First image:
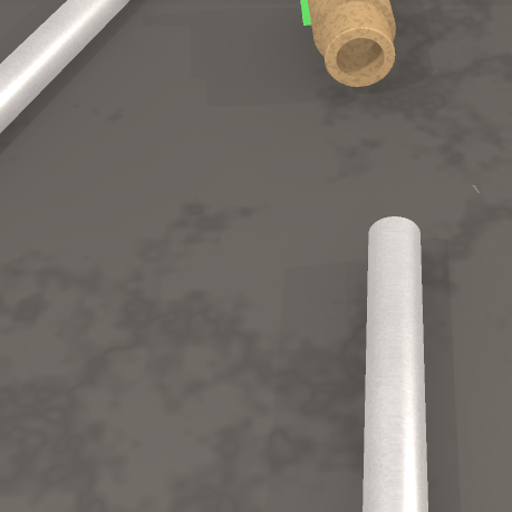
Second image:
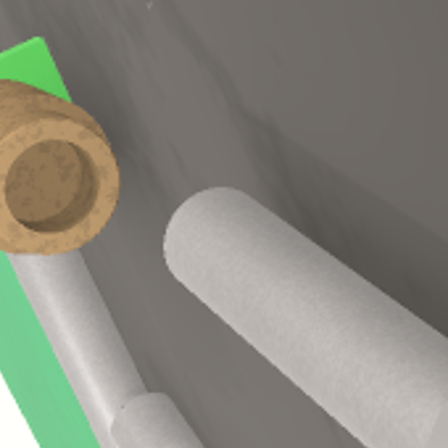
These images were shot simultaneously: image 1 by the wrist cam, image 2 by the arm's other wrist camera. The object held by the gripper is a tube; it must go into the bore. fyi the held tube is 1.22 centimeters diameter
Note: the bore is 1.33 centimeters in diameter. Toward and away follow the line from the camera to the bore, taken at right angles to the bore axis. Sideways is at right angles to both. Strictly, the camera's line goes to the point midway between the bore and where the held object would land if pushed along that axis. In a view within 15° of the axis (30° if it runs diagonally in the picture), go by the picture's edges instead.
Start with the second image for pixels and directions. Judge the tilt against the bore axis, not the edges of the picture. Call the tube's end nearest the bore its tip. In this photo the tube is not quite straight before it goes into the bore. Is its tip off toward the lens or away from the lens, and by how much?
Toward the lens, 7°

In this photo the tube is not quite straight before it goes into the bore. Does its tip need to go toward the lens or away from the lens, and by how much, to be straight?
Away from the lens, 7°

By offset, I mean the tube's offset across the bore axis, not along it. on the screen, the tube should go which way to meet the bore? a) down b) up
a

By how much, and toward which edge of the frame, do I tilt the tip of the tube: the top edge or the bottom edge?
4° toward the bottom edge

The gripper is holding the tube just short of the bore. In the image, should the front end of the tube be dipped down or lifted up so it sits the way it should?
down

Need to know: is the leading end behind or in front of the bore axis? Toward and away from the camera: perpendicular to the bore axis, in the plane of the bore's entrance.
Behind

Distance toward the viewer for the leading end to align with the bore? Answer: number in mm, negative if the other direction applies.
3
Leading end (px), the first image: (394, 234)
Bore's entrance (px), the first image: (360, 58)
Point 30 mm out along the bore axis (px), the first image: (375, 129)
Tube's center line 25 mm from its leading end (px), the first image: (394, 318)
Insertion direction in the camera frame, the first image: [-0.16, -0.77, 0.62]
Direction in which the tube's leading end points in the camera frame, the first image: [-0.02, -0.78, 0.62]
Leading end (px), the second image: (215, 239)
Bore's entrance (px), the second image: (52, 186)
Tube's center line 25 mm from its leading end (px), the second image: (301, 307)
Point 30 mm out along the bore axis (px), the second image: (104, 218)
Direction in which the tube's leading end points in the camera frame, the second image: [-0.52, -0.16, 0.84]
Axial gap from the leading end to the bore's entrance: 62 mm
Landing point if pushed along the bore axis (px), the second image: (86, 169)
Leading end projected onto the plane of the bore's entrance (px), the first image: (361, 74)
